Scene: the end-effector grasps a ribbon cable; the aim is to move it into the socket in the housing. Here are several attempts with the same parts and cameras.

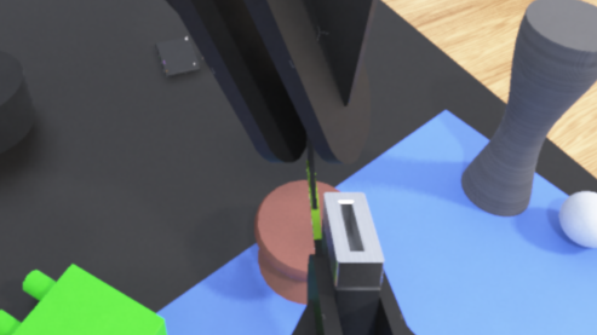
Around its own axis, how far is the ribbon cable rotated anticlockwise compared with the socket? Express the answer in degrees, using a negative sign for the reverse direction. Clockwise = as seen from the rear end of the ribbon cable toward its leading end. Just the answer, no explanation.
-2
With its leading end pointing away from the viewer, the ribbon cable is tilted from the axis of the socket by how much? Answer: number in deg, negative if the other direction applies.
7
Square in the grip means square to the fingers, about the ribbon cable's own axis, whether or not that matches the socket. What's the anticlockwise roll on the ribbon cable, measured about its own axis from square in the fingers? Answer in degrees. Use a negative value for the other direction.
24
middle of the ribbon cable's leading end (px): (316, 230)
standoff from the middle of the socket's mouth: 0.8 mm

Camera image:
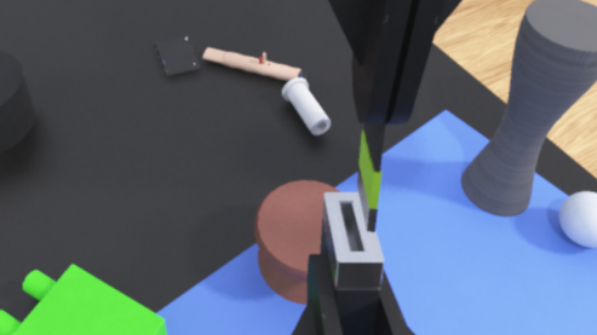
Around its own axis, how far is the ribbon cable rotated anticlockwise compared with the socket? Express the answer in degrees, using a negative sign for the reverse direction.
-3
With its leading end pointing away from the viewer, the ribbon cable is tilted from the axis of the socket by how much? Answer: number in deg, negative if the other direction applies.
0
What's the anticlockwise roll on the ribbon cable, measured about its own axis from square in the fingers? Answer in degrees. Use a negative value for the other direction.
0
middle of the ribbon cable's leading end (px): (365, 207)
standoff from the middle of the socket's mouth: 8.4 mm
